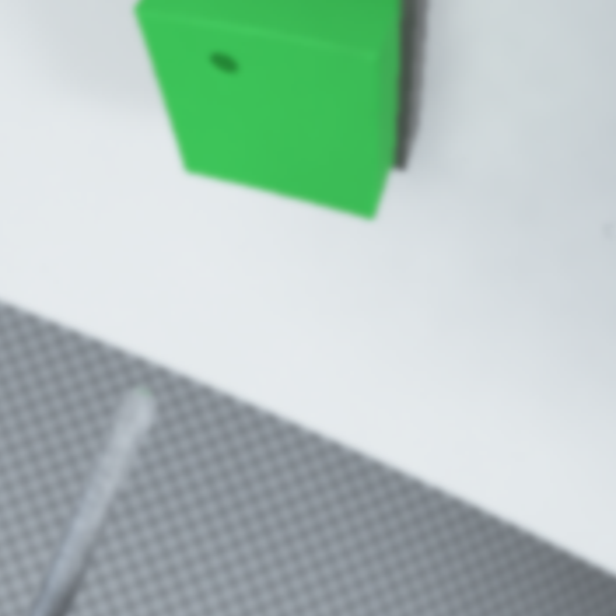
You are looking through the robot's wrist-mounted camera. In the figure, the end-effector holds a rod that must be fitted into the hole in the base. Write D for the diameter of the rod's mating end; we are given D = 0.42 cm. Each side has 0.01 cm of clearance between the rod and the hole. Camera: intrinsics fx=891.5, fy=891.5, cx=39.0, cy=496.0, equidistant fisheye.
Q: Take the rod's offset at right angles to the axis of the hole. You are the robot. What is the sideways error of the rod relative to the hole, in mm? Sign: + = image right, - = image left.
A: +7 mm
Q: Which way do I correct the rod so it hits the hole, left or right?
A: left
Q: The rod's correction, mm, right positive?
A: -7 mm
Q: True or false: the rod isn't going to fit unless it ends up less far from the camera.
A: False
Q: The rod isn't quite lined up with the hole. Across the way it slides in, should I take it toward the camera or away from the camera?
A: away
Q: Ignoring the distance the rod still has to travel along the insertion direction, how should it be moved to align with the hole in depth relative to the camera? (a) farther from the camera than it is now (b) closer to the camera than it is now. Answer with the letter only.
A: a
